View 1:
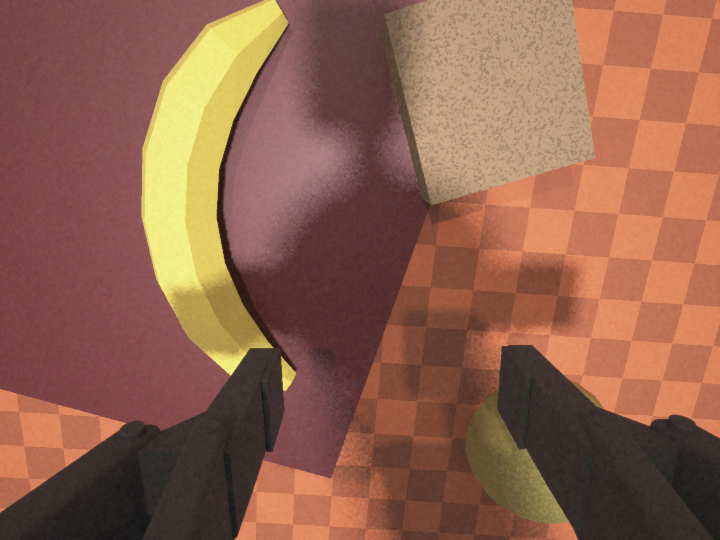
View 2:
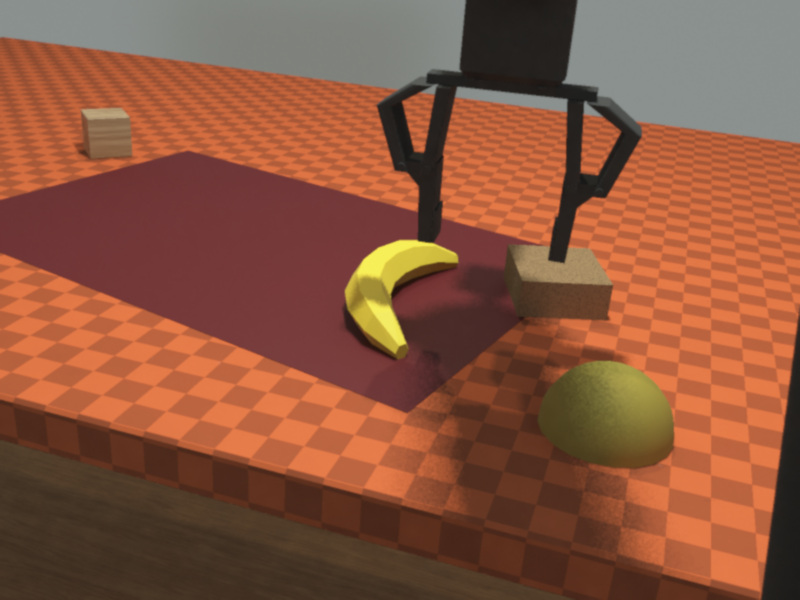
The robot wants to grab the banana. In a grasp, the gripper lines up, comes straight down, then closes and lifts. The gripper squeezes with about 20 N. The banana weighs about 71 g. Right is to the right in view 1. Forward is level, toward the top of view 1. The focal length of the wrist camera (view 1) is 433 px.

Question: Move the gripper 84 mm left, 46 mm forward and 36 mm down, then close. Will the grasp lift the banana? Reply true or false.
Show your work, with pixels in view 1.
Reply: Open fingertips: (59, 214) and (243, 212)
Their height above the table: 29 mm
Way in: clear.
Between the pads: nothing. They close 4 mm short of it.
Answer: false

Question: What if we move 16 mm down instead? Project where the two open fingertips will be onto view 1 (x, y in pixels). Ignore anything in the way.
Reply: (291, 356) and (484, 354)

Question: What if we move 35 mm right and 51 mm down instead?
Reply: (386, 319) and (543, 317)

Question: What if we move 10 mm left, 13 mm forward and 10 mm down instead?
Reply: (254, 327) and (460, 325)

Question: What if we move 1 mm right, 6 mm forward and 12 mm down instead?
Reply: (289, 345) and (491, 343)

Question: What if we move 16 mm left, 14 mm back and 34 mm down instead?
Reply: (259, 368) and (428, 366)

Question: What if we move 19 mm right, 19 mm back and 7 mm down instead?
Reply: (347, 421) and (546, 419)
